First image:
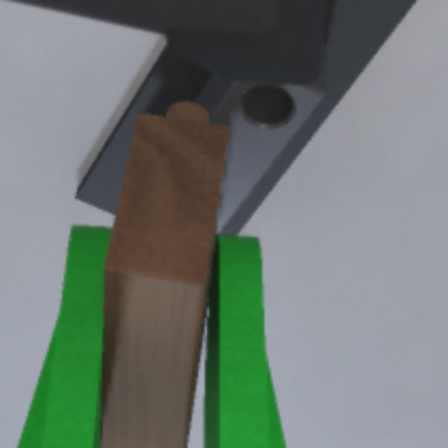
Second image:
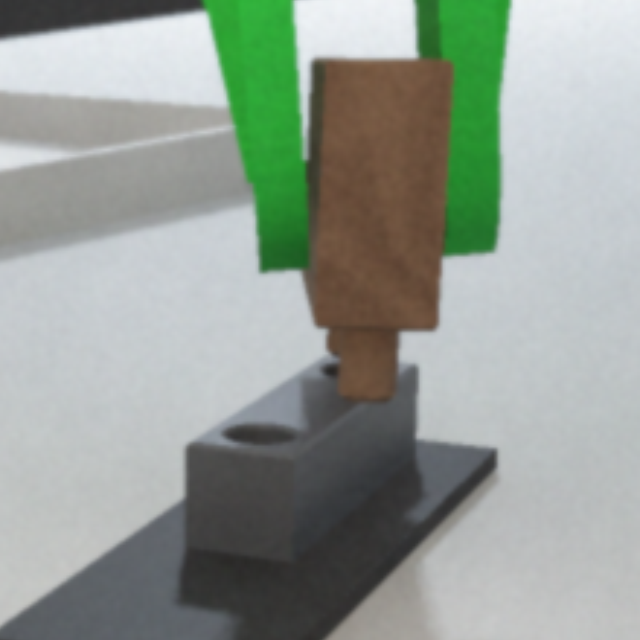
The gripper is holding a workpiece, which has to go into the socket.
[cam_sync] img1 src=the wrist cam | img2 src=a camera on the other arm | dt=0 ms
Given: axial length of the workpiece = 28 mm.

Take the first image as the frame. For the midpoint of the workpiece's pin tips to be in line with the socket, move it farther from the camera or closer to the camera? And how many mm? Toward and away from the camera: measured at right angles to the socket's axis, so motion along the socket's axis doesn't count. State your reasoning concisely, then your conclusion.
The first image: leading end at (182, 183), socket at (219, 172)
The second image: leading end at (358, 376), socket at (310, 399)
Let g be the gap along the axis, d the offset away from the first image's camera, and s the offset to the right in the first image
s ≈ -4.4 mm
In the first image it looks 1.9 mm out along the axis: 0.68 g + 0.73 d + 0.01 s = 1.9
In the second image it looks 2.2 mm out along the axis: 0.97 g + 0.26 d = 2.2
Solving: g = 2.1 mm, d = 0.7 mm
=> closer, 0.7 mm

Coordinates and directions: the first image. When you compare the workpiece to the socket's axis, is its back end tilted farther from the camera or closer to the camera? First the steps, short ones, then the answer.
If it were straight, the workpiece would be seen about 44° from end-on
It's seen about 49° from end-on
Its back end leans 49 - 44 = 5° farther from the camera, so its leading end points closer to the camera
=> farther

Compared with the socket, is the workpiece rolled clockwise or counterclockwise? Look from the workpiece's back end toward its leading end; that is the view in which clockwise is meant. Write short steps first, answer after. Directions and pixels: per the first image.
Across its leading end, its midline runs from (163, 180) to (201, 186)
Matched to the socket, that would run from (164, 176) to (199, 191)
So it's rolled about 22° counterclockwise
=> counterclockwise

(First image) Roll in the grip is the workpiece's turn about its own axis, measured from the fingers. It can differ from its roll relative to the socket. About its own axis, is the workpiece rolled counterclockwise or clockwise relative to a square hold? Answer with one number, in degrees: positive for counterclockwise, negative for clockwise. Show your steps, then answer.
Across its leading end, its midline runs from (163, 180) to (201, 186)
Square in the fingers, that would run from (163, 180) to (201, 186)
So it's rolled about 0°
=> 0

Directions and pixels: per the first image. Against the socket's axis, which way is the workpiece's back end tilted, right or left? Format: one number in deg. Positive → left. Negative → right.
1

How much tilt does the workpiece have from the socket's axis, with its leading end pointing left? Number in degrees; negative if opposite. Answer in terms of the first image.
-1
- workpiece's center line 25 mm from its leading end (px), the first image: (151, 355)
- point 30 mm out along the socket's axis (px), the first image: (197, 367)
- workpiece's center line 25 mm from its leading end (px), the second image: (372, 98)
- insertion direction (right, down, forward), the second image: [0.03, 0.95, 0.30]
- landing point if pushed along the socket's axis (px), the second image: (357, 398)
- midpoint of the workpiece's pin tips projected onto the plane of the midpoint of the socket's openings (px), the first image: (184, 172)
